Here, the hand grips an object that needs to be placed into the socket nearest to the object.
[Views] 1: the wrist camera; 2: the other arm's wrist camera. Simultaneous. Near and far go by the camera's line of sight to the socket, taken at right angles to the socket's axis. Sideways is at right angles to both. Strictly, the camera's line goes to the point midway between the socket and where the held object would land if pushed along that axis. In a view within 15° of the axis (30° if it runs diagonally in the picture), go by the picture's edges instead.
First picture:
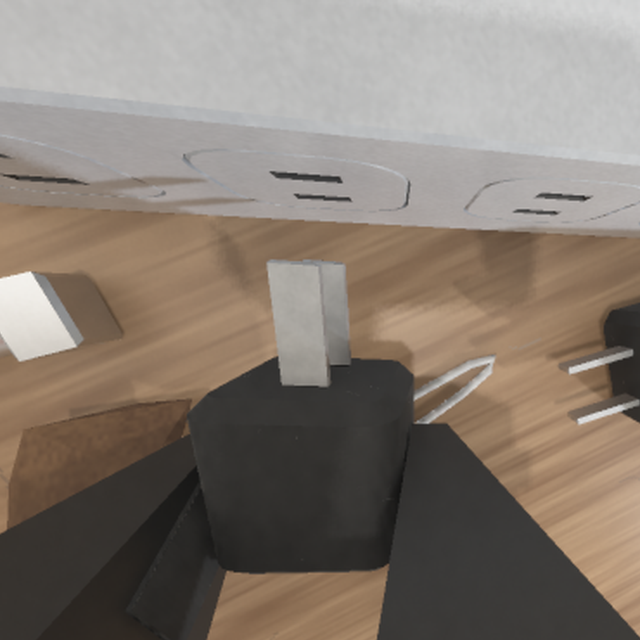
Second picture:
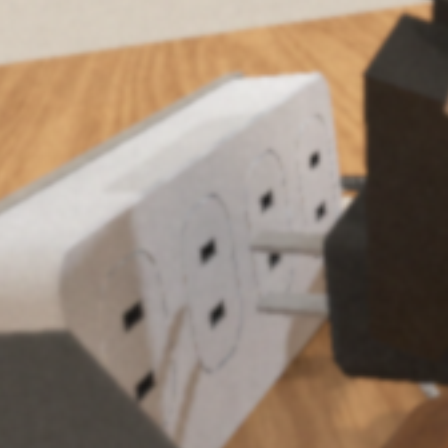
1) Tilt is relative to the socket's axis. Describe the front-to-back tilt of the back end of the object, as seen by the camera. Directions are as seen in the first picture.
Leaning away from the camera
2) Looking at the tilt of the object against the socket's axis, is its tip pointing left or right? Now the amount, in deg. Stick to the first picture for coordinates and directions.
right, 1.4 degrees
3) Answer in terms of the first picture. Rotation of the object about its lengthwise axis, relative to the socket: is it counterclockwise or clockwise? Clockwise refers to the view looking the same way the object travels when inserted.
counterclockwise
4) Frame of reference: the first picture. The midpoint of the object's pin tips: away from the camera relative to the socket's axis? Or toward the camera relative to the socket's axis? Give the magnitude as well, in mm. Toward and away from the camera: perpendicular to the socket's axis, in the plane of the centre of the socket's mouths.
toward, 2 mm
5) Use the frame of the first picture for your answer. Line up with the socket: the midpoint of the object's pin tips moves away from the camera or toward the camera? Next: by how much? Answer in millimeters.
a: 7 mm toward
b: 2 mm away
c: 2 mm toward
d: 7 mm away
b
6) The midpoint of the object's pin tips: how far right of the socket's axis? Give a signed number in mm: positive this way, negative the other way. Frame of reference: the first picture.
-2
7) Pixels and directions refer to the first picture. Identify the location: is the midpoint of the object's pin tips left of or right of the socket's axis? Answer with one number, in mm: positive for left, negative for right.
2
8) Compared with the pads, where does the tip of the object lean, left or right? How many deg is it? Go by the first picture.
right, 4.2 degrees
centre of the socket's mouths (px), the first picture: [316, 188]
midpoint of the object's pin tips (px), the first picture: [310, 261]
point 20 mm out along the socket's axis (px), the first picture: [331, 329]
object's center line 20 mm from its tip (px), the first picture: [322, 392]
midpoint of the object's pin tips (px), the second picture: [257, 271]
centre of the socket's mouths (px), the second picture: [212, 283]
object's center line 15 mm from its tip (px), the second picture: [334, 276]
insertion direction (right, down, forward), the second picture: [-0.94, 0.02, 0.35]
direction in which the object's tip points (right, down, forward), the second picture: [-0.93, -0.07, 0.36]
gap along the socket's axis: 10 mm
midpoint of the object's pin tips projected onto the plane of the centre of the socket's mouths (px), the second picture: [208, 273]
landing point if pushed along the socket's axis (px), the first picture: [301, 183]
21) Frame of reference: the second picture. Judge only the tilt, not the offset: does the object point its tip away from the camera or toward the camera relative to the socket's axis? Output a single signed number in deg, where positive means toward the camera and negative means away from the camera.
-0.6
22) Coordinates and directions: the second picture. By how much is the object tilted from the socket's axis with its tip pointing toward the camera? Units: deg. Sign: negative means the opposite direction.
-0.6
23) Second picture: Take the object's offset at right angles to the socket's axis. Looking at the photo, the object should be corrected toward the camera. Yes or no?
No
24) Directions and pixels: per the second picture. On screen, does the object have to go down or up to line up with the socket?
Down
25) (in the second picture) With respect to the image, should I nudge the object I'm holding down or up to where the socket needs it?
down
